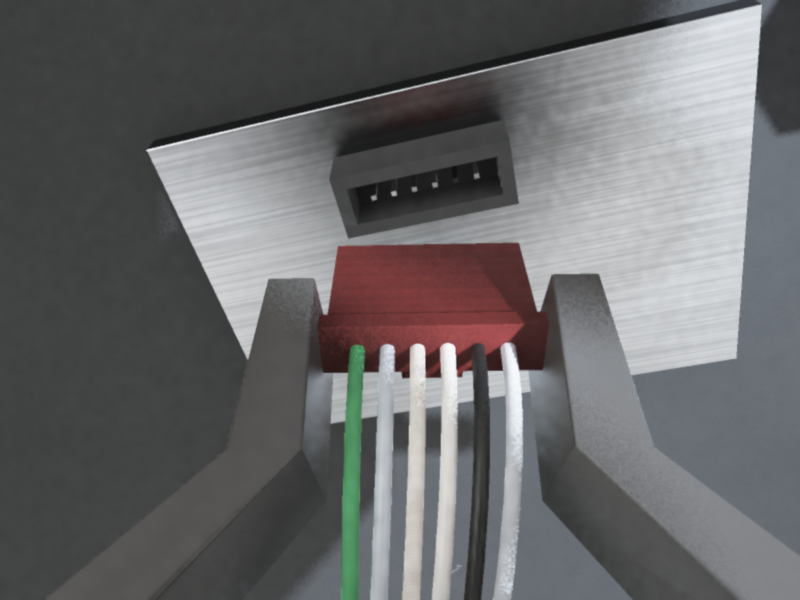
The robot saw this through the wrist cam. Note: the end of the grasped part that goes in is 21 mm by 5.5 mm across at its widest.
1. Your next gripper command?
Roll the grasped part 11.9° counterclockwise, as seen from its tail end. Then push it straight in.

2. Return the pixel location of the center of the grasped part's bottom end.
(427, 262)

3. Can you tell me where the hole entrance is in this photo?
(424, 191)

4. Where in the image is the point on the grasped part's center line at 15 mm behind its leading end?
(432, 342)

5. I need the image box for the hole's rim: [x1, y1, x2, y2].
[346, 156, 503, 224]

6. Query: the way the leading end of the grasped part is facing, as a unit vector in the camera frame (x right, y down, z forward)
[0.02, -0.59, 0.81]

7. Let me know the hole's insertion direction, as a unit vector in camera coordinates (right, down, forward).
[0.02, -0.59, 0.81]

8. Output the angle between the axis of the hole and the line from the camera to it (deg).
26.5°

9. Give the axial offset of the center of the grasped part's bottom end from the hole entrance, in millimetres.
18.6 mm

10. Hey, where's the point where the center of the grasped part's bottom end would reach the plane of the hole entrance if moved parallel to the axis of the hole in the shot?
(424, 192)

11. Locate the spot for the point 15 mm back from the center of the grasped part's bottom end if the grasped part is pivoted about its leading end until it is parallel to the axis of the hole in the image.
(431, 342)
